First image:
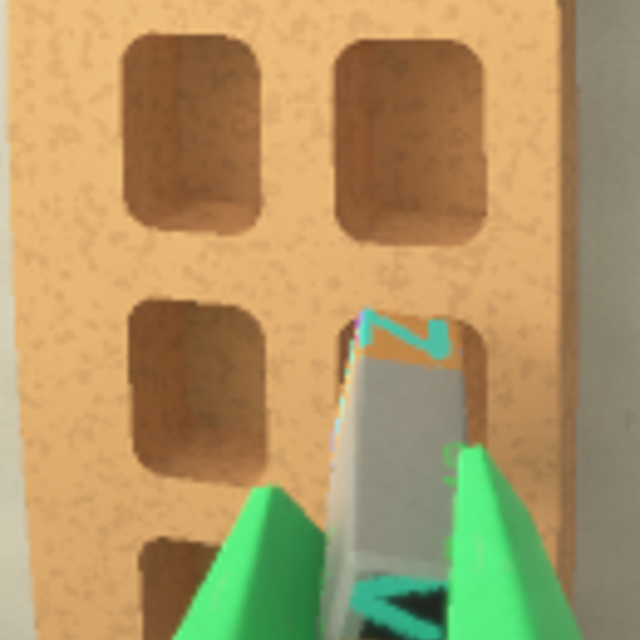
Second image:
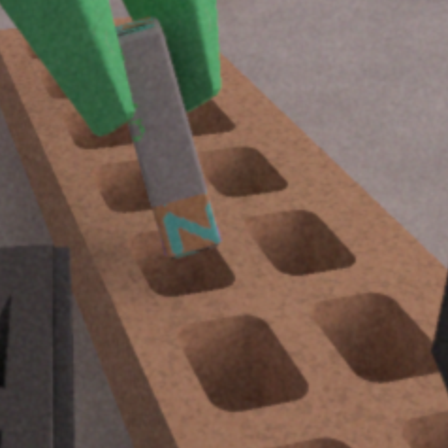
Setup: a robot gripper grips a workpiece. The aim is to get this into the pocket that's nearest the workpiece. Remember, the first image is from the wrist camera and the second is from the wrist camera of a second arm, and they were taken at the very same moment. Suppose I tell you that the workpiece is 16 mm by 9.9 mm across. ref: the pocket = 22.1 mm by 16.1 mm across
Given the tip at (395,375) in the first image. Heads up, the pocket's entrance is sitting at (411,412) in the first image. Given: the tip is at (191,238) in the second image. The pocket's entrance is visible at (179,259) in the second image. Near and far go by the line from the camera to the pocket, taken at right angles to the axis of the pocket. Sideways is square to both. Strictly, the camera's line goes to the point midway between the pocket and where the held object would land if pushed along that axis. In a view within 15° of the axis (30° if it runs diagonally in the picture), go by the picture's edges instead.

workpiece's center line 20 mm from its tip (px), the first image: (394,494)
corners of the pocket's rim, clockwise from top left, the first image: (335,312), (487,320), (487,508), (339,497)
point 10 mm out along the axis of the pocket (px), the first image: (390,445)
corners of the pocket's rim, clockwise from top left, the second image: (122,235), (200,223), (242,285), (156,300)
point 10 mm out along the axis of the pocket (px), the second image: (180,211)
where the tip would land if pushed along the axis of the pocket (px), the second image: (190,281)
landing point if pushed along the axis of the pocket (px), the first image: (414,350)

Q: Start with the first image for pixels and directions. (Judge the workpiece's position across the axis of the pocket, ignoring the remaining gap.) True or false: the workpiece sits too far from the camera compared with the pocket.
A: False

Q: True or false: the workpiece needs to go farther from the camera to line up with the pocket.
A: True

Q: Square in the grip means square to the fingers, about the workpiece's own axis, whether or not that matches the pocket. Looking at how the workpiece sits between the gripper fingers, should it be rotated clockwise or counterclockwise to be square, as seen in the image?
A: Counterclockwise

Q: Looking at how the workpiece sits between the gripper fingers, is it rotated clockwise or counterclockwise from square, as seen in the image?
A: Clockwise

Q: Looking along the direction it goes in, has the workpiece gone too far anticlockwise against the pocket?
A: No

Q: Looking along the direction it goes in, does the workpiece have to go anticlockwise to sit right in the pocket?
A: Yes

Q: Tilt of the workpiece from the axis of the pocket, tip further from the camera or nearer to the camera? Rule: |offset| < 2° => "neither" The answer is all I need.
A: nearer

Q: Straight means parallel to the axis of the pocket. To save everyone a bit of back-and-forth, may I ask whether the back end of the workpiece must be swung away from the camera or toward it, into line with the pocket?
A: Toward

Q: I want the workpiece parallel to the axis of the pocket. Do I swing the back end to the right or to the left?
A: left

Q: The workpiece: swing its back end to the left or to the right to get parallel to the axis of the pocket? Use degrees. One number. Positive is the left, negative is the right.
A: 18

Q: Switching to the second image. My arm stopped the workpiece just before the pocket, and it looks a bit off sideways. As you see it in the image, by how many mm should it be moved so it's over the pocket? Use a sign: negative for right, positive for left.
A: +2.1 mm

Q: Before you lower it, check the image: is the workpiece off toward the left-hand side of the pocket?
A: No

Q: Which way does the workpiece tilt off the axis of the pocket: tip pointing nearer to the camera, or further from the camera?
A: nearer
